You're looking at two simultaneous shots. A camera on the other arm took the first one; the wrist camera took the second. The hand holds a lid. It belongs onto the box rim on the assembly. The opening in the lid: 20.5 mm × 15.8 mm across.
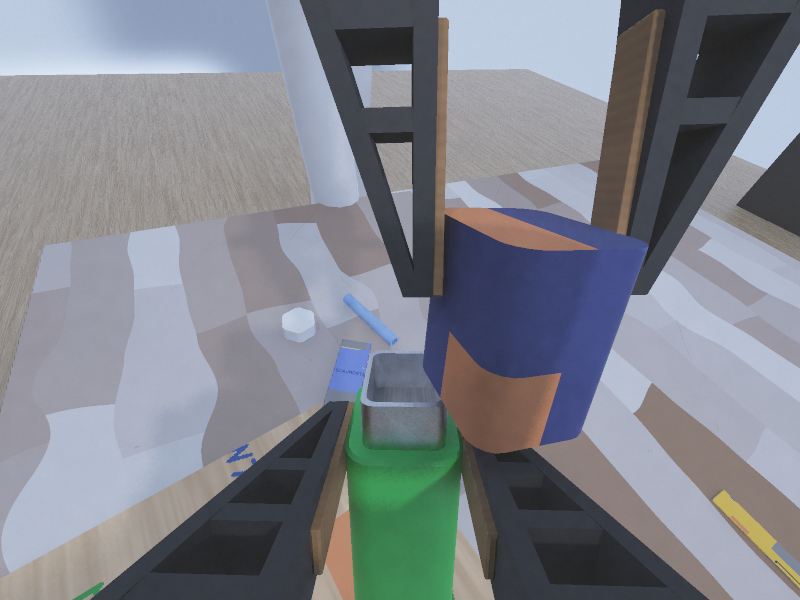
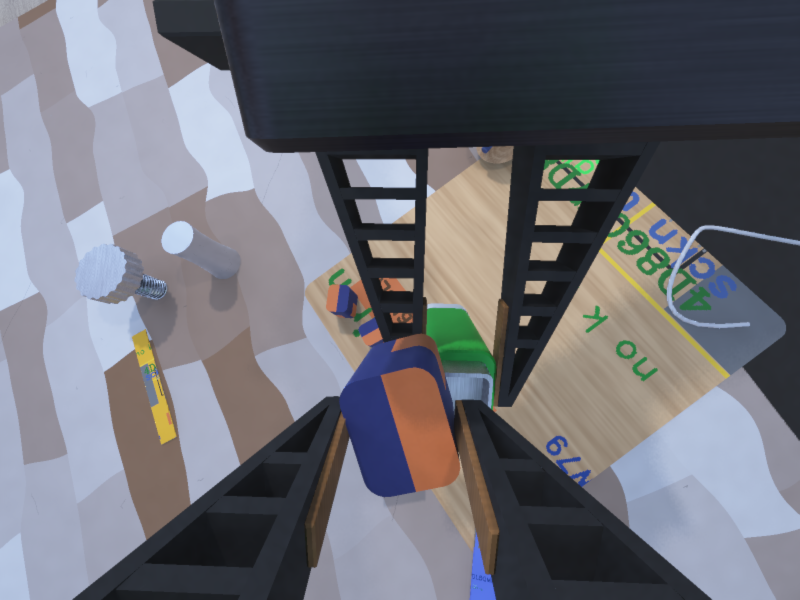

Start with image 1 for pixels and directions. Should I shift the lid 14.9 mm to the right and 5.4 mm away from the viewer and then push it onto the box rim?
No. That move goes the wrong way. Tilt the lid's rear end 4.4 deg to the left and 4.5 deg away from the viewer, pivoting on its leading end. Turn it 17.4 deg clockwise, as seen from its rear end. Move the lid 14.9 mm to the left and 5.4 mm away from the viewer. Then slide it straight on.
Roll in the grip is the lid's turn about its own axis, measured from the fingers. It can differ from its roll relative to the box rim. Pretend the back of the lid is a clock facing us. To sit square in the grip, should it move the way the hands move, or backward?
It should move the way the hands move, 17.2°.
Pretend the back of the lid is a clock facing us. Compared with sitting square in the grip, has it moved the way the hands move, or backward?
It has moved backward, 17.2°.
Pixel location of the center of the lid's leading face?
(493, 392)
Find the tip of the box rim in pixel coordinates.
(404, 374)
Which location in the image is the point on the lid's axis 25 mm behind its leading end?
(526, 236)
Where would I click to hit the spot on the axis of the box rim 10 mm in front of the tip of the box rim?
(404, 323)
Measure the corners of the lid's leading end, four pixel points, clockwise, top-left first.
(416, 358), (504, 348), (594, 436), (475, 460)
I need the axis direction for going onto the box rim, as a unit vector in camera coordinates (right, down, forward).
[0.00, 0.94, 0.33]
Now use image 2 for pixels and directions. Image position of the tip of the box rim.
(463, 406)
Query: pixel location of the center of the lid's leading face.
(409, 381)
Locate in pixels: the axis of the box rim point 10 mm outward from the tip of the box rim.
(469, 428)
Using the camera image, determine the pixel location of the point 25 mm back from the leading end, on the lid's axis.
(400, 430)
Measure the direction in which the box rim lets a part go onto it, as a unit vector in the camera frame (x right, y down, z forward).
[0.05, -0.22, 0.97]
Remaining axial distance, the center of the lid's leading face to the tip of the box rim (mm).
1.5 mm
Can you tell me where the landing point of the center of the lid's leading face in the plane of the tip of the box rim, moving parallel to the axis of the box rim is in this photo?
(409, 378)
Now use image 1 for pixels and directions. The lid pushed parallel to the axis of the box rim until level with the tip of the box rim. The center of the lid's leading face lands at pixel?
(492, 400)
